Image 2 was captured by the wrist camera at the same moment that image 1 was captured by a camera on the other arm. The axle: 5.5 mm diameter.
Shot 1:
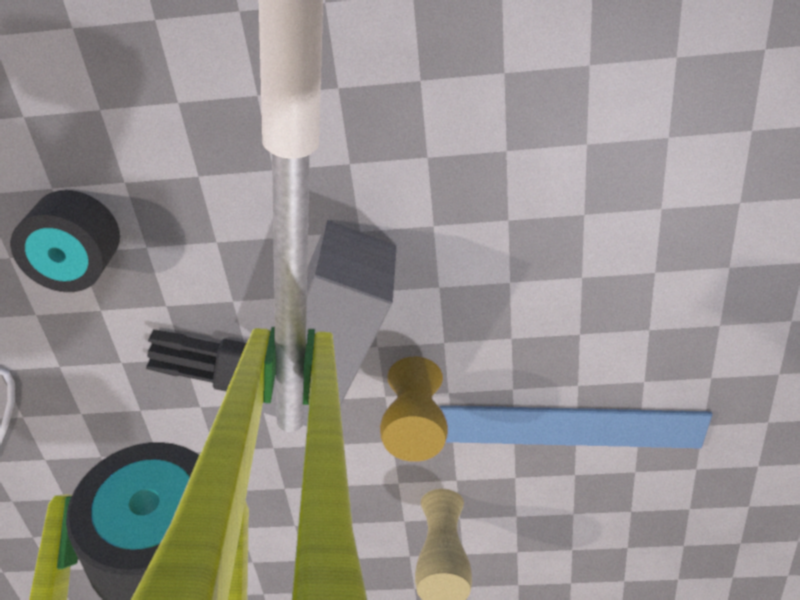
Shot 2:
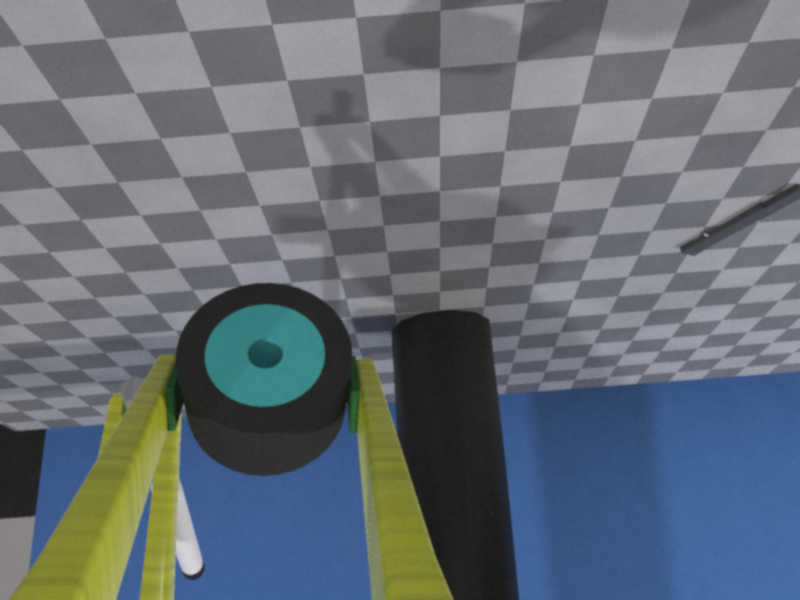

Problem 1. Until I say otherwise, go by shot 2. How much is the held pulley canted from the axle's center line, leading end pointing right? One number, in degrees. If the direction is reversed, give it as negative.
1
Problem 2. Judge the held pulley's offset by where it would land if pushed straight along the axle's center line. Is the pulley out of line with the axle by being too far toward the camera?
Yes
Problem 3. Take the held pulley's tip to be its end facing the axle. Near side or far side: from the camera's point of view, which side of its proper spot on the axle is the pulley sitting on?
Near side
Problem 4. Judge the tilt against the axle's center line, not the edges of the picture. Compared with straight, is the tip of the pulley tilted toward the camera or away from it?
The tip is tilted 3° toward the camera.
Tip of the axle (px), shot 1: (290, 420)
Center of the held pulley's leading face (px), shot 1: (144, 502)
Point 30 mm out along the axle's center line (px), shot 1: (290, 504)
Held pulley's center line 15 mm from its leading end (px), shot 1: (155, 537)
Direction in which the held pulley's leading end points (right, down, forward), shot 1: [0.07, -0.70, -0.71]
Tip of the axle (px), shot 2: (133, 388)
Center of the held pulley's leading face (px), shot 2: (267, 403)
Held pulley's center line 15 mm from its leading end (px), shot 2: (266, 364)
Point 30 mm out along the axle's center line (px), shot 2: (110, 318)
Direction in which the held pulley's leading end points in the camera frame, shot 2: [-0.12, 0.57, 0.81]
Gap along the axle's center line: 17 mm
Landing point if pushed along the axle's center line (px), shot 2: (267, 435)
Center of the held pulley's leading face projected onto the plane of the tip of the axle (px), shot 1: (133, 453)
